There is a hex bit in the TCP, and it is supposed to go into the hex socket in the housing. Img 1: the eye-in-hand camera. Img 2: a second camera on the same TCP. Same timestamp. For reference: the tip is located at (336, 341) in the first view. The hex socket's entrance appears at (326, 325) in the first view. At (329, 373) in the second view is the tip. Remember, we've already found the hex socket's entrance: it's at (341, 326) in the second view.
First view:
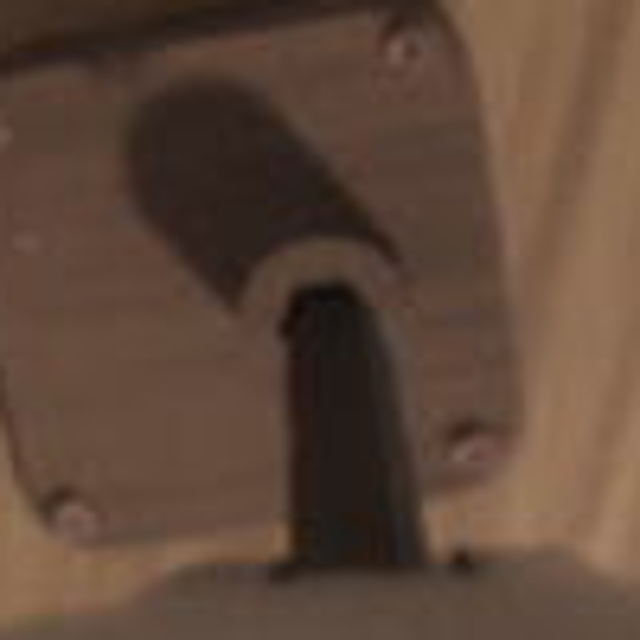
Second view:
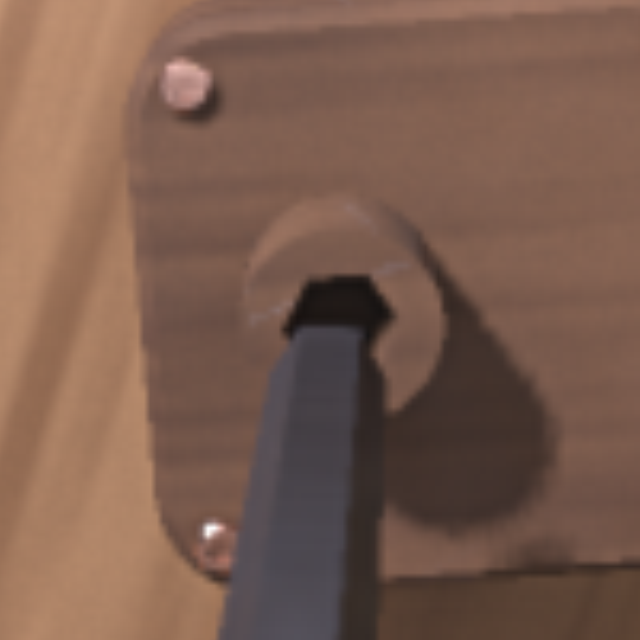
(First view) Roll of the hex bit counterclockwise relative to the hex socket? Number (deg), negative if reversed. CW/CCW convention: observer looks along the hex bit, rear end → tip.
-7
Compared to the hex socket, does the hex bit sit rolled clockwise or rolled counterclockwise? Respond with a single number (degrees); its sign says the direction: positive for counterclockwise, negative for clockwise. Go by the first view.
-7
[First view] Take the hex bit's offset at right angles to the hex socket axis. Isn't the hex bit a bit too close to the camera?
Yes
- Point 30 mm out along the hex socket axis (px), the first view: (324, 442)
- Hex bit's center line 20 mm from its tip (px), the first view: (344, 416)
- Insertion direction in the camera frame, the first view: [-0.10, -0.35, 0.93]
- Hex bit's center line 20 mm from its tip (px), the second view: (316, 478)
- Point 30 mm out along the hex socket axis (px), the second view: (342, 469)
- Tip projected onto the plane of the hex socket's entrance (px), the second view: (329, 338)
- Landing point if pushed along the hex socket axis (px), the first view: (336, 313)
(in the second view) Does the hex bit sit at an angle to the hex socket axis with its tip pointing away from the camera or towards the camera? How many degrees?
1 deg towards
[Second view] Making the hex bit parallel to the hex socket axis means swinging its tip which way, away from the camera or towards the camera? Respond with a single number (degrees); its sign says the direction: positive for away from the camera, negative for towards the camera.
1
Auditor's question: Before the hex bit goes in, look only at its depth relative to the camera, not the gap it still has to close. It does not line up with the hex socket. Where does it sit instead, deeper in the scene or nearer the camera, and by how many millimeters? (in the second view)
Deeper in the scene, 1.0 mm
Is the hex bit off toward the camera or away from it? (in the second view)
away
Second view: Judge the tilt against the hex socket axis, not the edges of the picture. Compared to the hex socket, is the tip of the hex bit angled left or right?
Right.
